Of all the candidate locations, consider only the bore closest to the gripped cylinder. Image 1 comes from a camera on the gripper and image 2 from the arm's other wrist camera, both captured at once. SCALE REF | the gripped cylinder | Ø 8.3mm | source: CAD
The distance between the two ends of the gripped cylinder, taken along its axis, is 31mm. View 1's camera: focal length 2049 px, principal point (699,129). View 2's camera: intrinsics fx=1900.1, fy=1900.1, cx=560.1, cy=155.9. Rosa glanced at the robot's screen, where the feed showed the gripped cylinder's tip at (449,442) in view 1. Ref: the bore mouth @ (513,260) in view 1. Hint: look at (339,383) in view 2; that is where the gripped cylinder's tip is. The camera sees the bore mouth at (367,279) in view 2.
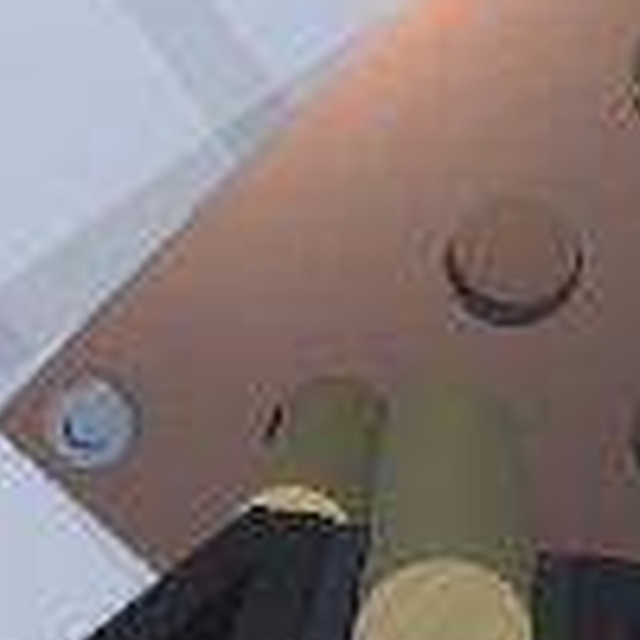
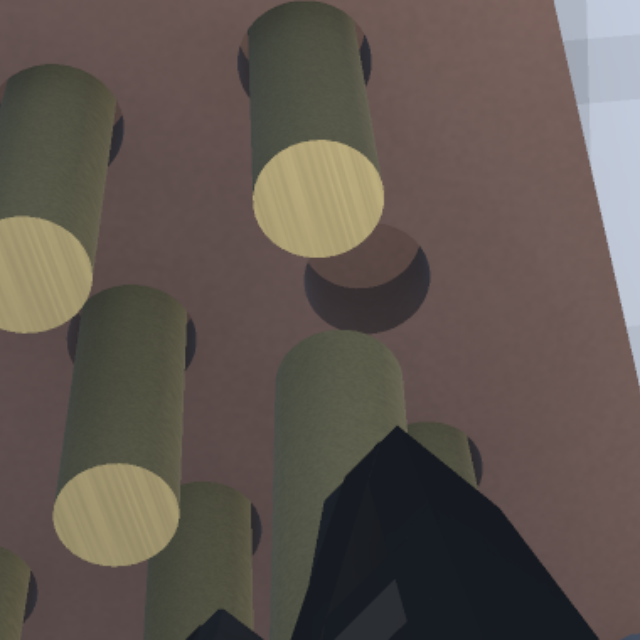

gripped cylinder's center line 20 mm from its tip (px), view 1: (446,558)
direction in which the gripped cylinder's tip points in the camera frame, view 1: [-0.11, -0.15, 0.98]
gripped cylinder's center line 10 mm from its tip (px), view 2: (342,474)
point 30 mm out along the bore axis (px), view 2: (398,495)
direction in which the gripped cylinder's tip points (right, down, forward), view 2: [-0.12, -0.44, 0.89]
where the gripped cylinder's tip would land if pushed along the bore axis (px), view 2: (321,212)
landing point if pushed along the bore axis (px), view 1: (469,342)
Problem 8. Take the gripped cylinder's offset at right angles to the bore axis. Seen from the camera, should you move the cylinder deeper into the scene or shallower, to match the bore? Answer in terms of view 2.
Deeper
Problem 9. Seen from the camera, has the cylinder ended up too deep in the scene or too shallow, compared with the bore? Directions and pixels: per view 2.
Too shallow
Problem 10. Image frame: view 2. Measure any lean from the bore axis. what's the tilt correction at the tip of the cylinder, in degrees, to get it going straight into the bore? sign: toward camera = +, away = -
-2°
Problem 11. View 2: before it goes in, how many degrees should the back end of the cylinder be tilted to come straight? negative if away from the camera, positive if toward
+2°
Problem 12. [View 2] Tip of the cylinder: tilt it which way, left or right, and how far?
2° to the left
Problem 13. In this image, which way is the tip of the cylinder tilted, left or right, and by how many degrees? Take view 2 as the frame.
Right, 2 degrees
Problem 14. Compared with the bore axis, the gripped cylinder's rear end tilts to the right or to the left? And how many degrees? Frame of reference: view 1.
right, 3°
